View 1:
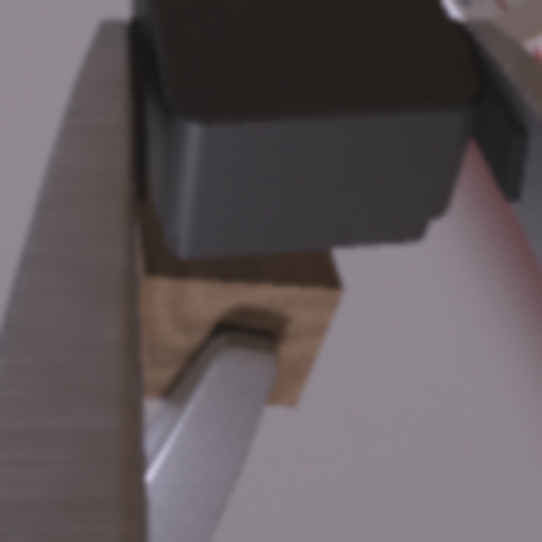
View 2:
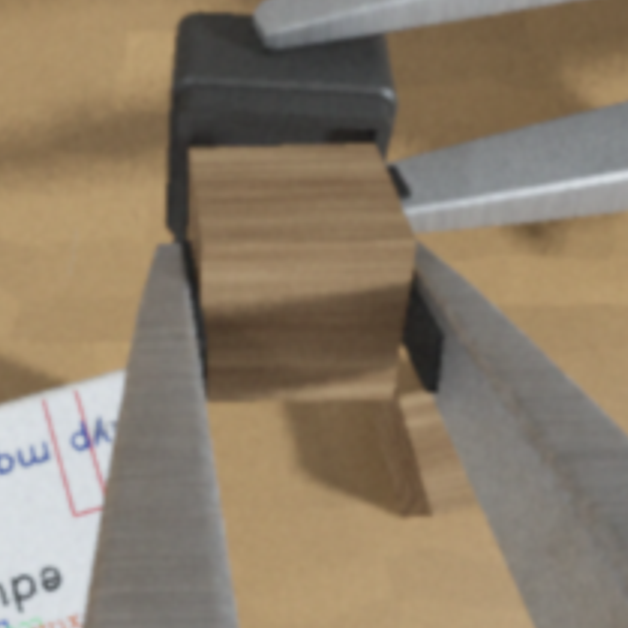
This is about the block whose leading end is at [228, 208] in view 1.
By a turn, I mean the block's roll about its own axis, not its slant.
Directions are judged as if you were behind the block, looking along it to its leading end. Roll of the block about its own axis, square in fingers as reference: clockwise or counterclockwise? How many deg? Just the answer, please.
0°

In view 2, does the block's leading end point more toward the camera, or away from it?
Away

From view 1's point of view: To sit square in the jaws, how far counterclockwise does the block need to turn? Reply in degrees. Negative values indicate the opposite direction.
0
